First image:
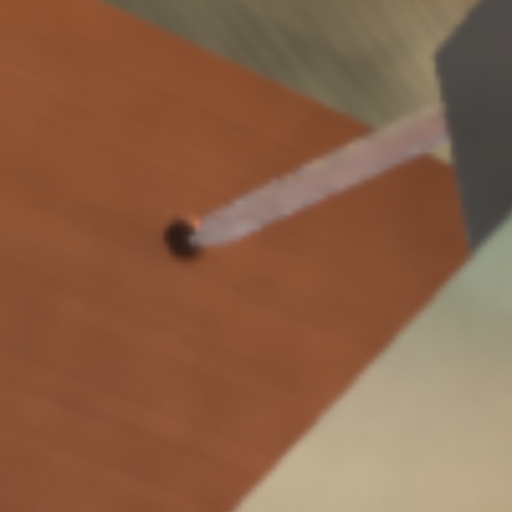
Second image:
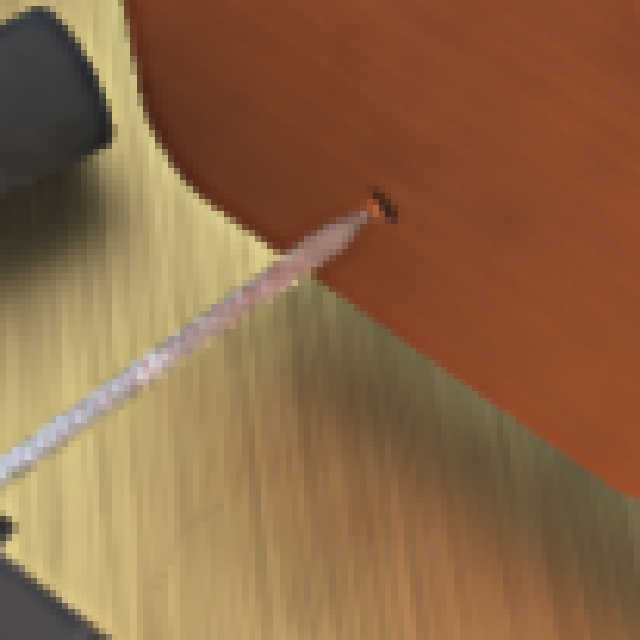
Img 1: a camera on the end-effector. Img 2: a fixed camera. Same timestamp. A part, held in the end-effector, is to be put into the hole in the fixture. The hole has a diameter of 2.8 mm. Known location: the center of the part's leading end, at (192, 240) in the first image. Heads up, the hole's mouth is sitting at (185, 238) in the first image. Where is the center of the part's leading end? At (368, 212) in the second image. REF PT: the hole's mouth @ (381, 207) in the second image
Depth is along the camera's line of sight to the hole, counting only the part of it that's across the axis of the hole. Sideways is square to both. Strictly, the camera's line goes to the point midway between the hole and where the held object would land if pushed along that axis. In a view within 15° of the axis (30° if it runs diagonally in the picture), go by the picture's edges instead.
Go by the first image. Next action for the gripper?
It's lined up and straight, so push it straight in.
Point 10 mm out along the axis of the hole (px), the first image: (249, 207)
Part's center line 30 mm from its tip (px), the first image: (418, 132)
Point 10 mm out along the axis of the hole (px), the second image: (287, 275)
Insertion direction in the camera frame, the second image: [0.69, -0.49, 0.54]
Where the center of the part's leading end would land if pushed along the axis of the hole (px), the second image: (381, 203)
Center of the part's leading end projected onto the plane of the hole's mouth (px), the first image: (183, 244)
